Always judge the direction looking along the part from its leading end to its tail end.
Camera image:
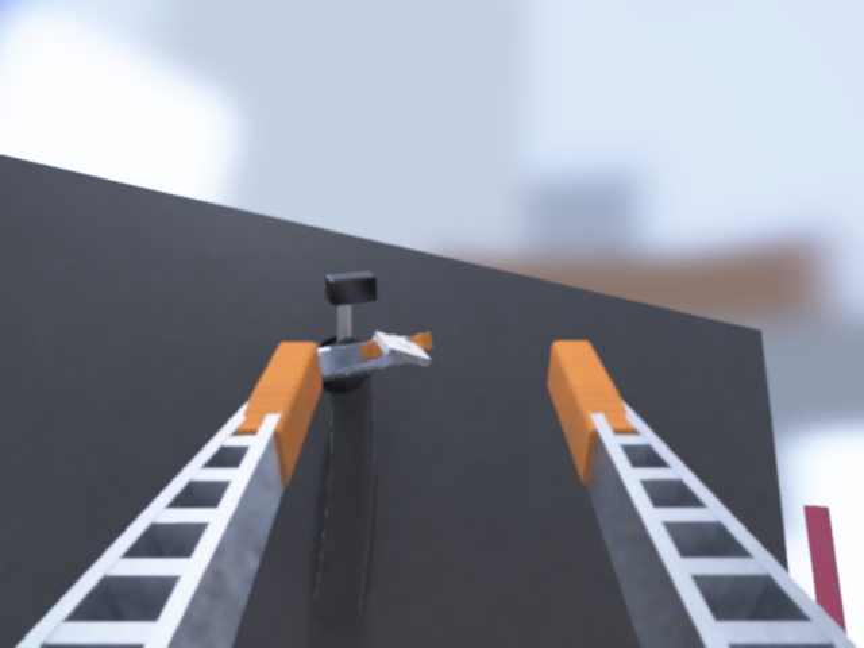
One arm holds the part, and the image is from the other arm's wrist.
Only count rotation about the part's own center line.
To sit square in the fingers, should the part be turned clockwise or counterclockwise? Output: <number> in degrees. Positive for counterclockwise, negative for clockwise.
26
